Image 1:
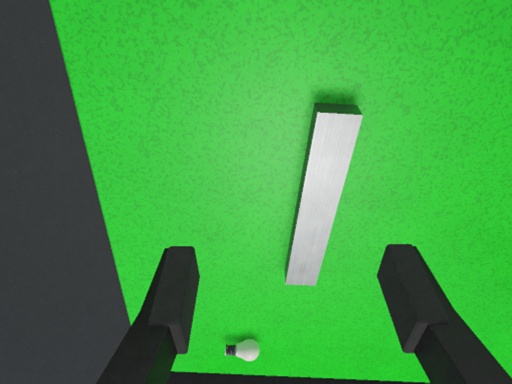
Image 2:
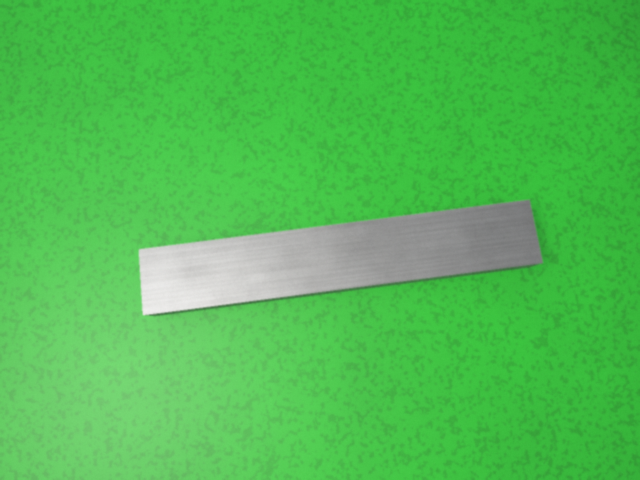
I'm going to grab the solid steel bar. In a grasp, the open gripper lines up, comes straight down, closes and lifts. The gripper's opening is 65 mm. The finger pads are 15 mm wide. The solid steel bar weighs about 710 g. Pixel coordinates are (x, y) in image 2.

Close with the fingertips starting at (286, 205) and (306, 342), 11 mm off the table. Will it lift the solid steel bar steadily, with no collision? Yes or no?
Yes

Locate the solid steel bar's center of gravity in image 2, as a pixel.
(339, 258)
